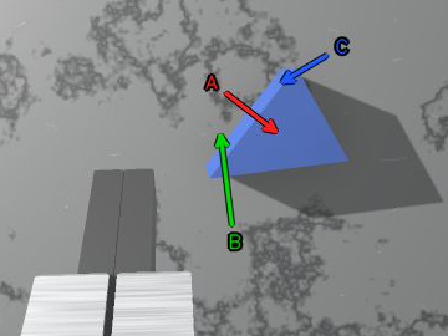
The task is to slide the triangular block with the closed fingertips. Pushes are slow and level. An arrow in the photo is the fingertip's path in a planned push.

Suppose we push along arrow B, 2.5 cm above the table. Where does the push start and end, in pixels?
From (231, 224) to (220, 135)

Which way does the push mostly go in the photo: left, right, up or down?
up

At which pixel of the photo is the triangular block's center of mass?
(277, 131)

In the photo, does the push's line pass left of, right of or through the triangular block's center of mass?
Left of it

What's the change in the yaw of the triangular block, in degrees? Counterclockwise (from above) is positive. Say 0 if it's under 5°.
-33
